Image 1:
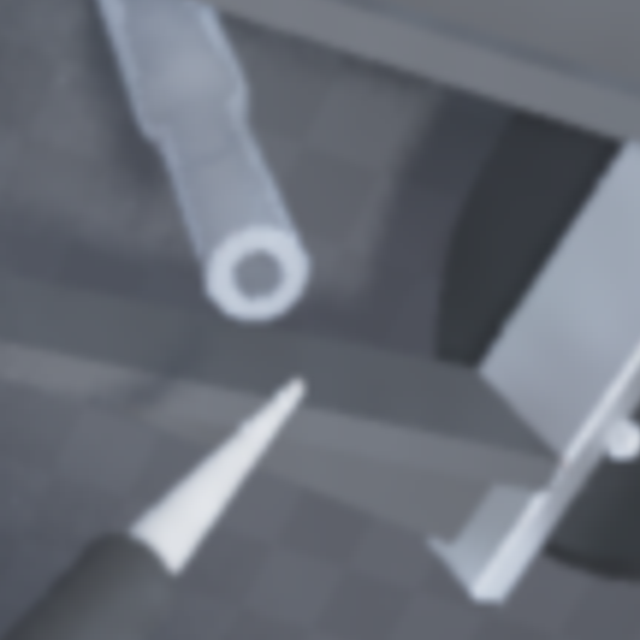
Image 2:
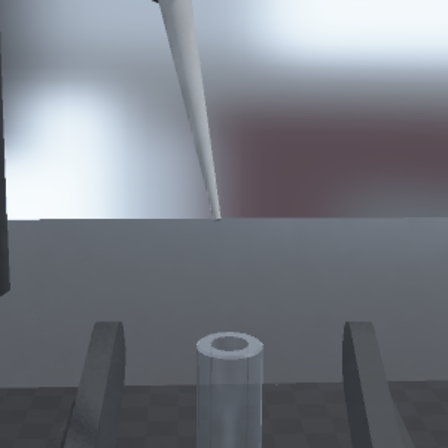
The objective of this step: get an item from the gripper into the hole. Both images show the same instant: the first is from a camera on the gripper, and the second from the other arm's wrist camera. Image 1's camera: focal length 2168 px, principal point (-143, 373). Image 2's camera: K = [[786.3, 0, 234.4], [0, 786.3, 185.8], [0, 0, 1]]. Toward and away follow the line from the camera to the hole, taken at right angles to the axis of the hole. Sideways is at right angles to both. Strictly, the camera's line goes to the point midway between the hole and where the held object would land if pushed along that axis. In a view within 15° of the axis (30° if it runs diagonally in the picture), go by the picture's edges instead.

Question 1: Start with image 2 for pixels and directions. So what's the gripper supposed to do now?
Tilt the item's tail end 11° right and 29° towards the camera, pivoting on its tip. Move the item 2 mm right and 2 mm away from the camera. Then slide it straight in.
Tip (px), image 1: (297, 387)
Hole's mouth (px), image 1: (257, 275)
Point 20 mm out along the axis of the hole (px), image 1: (288, 356)
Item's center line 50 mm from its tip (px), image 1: (95, 615)
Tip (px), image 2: (217, 220)
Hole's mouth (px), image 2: (229, 343)
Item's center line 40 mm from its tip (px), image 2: (175, 4)
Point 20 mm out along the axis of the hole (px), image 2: (230, 228)
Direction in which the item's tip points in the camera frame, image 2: [0.19, 0.94, -0.30]
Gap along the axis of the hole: 22 mm
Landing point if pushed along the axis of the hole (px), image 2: (216, 347)
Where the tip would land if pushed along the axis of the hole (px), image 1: (263, 297)
